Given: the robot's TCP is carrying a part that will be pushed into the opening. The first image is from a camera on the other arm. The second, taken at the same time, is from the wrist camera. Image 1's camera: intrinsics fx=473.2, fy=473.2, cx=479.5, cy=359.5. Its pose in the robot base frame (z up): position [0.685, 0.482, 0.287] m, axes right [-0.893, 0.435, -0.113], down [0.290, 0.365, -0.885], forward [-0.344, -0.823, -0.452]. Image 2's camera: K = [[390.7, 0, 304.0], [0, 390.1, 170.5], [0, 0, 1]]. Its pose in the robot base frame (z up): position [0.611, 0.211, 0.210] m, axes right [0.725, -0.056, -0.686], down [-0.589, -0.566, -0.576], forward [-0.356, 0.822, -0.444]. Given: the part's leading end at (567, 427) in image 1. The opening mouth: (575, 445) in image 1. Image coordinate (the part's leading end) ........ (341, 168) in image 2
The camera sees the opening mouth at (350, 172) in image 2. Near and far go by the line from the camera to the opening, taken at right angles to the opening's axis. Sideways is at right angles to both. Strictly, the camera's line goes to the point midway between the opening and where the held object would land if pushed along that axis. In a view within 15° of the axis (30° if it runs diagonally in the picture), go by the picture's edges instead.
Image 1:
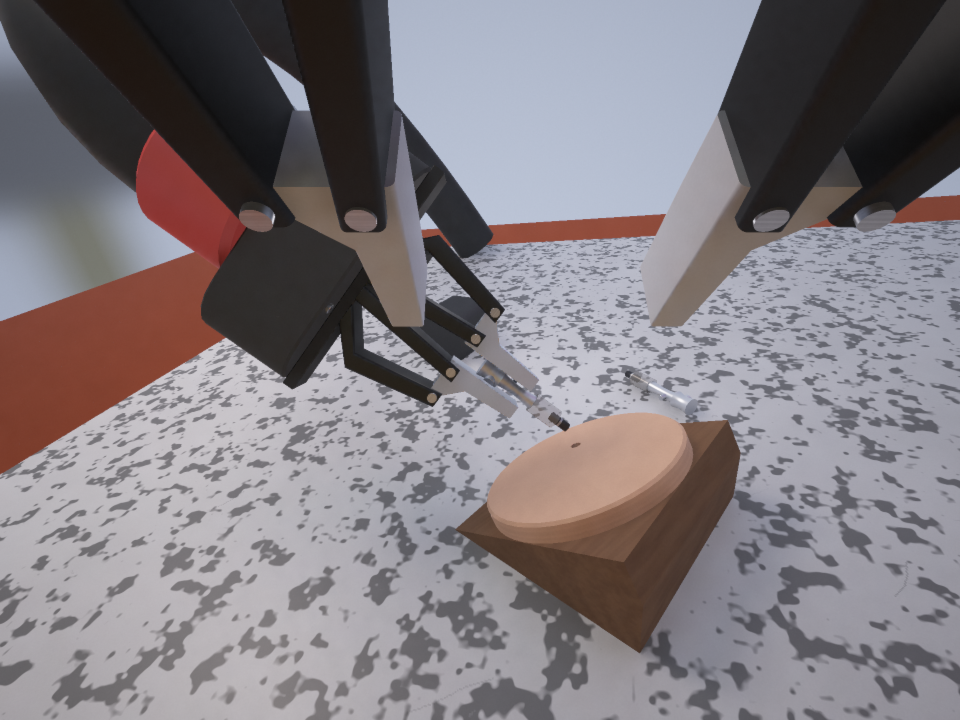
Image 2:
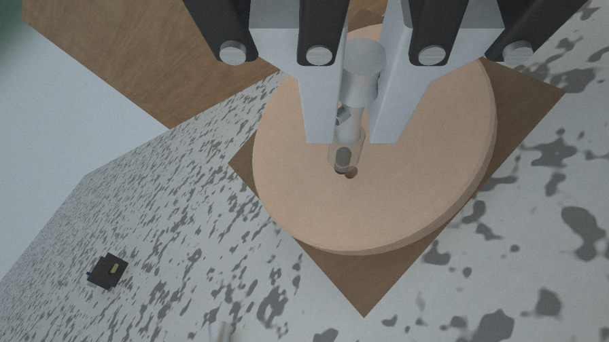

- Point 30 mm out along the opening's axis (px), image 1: (551, 391)
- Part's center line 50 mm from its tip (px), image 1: (487, 369)
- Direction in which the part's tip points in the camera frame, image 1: [0.80, 0.59, 0.09]
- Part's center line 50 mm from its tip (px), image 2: (360, 66)
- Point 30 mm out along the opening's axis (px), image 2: (310, 132)
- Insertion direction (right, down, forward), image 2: [0.48, 0.39, 0.79]
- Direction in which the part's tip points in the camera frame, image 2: [0.00, 0.44, 0.90]
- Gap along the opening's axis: 9 mm
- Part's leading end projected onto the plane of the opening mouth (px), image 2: (351, 178)
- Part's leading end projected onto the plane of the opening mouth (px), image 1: (574, 443)

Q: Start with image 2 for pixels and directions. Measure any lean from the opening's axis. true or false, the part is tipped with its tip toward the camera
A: false

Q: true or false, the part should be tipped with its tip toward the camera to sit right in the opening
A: true

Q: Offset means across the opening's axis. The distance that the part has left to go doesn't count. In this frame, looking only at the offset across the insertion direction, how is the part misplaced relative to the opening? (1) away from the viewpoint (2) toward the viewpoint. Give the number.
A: 2

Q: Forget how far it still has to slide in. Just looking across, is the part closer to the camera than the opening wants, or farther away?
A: closer

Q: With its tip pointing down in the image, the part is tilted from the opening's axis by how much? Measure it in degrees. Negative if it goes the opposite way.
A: 22

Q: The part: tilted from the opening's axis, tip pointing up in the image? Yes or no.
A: No

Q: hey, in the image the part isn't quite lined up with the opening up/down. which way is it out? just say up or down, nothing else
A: down

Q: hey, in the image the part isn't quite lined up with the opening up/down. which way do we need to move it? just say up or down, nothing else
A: up

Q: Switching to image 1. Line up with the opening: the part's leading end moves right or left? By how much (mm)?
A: 0 mm
